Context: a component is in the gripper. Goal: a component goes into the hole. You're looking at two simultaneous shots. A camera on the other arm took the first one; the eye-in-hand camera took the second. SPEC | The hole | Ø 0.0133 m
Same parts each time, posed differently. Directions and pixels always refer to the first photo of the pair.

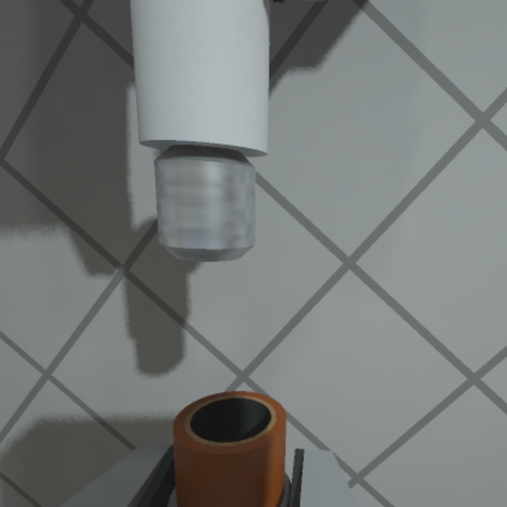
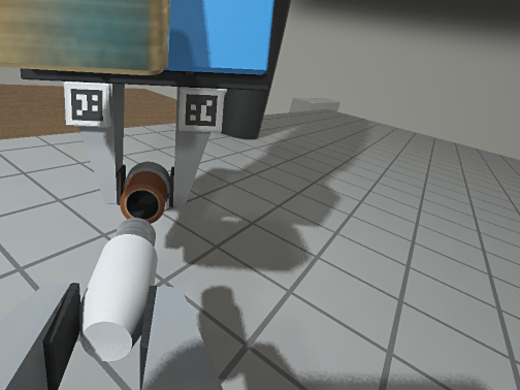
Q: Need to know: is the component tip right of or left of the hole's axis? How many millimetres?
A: Left, 3.0 mm
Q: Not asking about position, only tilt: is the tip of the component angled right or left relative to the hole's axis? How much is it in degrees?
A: 0.0°
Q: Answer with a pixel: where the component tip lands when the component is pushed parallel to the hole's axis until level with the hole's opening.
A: (213, 433)

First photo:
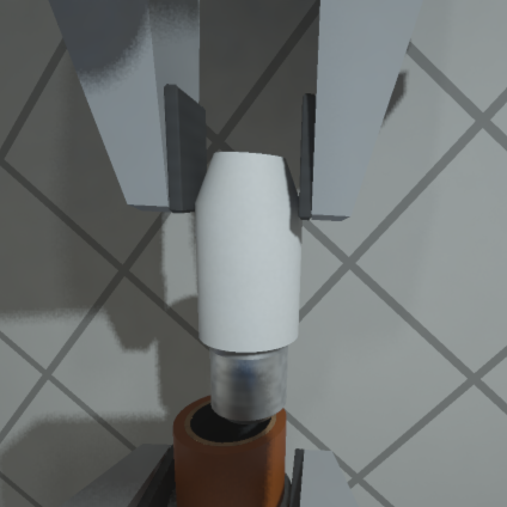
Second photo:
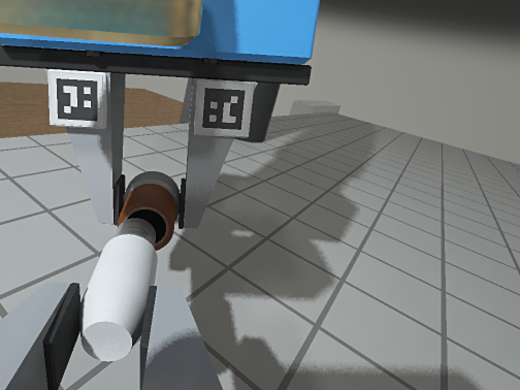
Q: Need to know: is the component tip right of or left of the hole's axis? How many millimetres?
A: Right, 3.0 mm
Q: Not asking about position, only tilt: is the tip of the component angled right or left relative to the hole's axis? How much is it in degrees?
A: 0.0°
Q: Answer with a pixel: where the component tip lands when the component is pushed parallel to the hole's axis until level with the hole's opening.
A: (249, 414)

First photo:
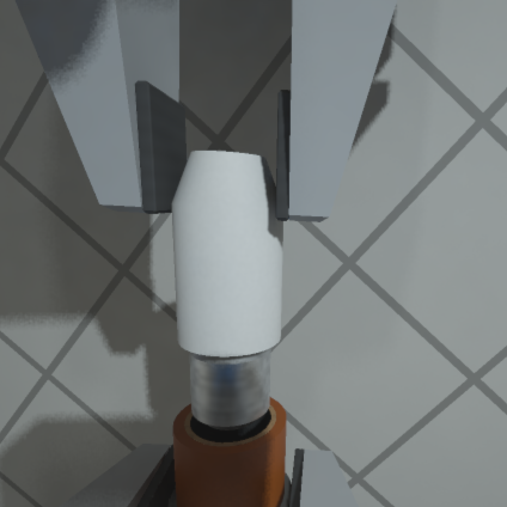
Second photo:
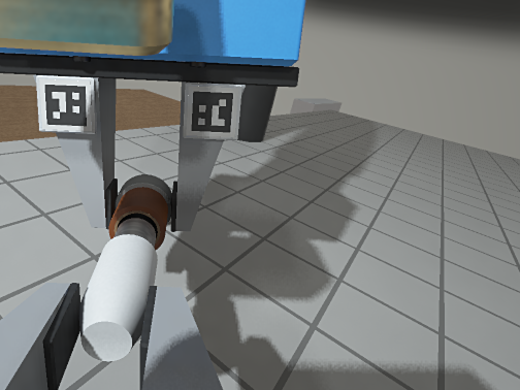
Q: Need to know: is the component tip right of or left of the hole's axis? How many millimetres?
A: 0.0 mm
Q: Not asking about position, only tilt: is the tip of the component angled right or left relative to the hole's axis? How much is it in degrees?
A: 0.0°
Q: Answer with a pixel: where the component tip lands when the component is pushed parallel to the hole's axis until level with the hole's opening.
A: (231, 418)

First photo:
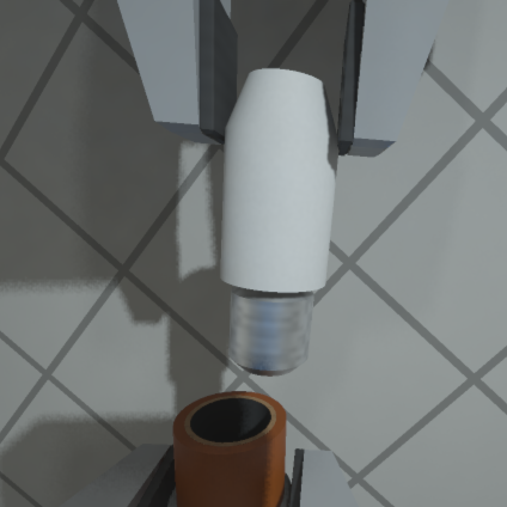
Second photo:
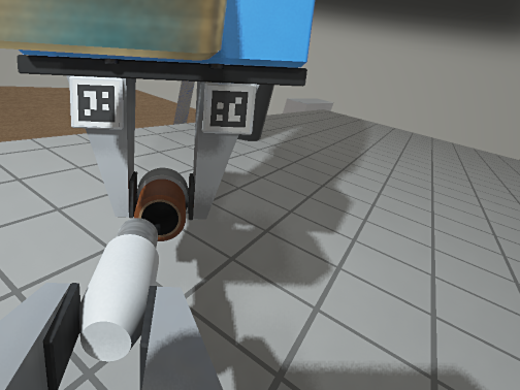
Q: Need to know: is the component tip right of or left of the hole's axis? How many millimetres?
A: Right, 5.9 mm
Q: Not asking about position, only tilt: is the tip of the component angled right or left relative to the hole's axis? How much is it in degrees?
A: Left, 2.6°
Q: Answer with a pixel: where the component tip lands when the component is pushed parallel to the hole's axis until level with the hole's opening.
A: (267, 421)
